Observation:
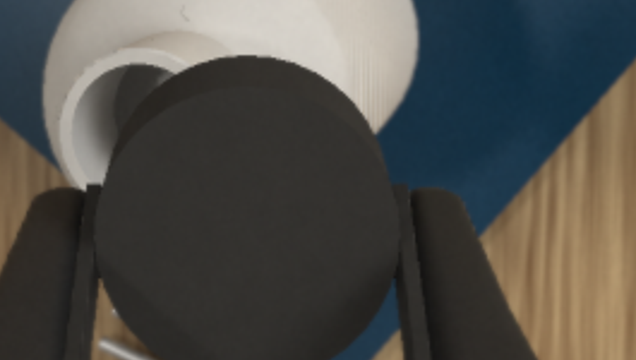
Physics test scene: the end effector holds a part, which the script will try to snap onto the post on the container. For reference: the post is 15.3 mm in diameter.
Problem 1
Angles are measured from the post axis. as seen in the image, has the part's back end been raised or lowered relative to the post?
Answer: it's been lowered.
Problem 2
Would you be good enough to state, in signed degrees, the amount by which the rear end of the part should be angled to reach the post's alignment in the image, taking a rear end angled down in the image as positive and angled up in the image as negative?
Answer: -4°
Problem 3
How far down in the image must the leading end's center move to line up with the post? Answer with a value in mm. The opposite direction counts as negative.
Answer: -0.2
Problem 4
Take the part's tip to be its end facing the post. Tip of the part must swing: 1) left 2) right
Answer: 2
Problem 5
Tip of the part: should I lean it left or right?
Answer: Right.
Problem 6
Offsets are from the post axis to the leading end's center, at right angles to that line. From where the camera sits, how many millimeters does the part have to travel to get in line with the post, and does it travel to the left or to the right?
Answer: 14.3 mm, to the left
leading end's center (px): (247, 192)
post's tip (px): (140, 134)
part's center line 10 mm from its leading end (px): (247, 228)
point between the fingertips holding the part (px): (247, 210)
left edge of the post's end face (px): (56, 132)
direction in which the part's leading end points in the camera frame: [0.00, -0.14, 0.99]
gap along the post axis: 25.0 mm
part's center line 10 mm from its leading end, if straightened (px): (220, 218)
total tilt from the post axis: 11 deg
